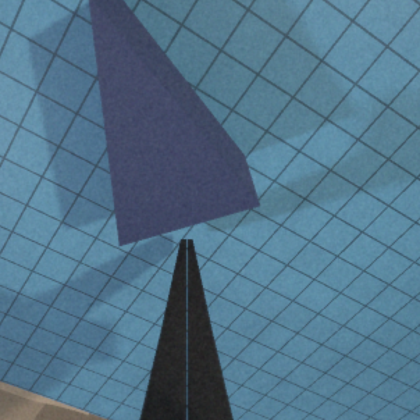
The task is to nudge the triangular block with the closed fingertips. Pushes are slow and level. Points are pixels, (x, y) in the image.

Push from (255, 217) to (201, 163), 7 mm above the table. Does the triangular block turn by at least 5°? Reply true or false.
false
